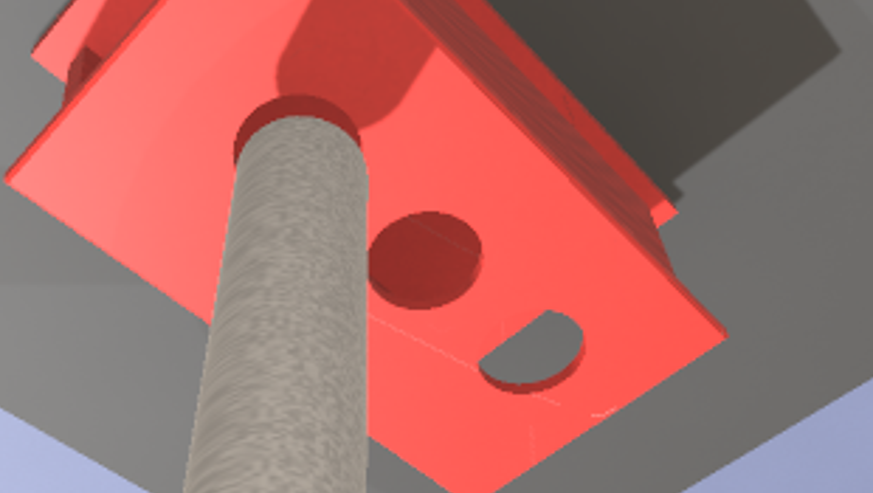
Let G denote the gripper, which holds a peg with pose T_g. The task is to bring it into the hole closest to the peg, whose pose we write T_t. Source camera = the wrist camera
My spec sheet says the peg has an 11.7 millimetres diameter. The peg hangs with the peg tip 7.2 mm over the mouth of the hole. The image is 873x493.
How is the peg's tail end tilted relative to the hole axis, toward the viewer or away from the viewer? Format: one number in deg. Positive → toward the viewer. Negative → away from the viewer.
5
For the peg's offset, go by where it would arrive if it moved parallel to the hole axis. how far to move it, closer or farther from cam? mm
farther, 2 mm
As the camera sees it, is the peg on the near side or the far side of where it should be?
the near side
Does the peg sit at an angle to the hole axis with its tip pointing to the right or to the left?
right
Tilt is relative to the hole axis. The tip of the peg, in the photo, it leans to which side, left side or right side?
right
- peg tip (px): (302,179)
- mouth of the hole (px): (298,155)
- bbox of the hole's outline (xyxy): [233, 94, 362, 211]
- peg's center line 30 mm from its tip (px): (284,389)
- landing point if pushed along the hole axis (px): (299,135)
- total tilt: 6°
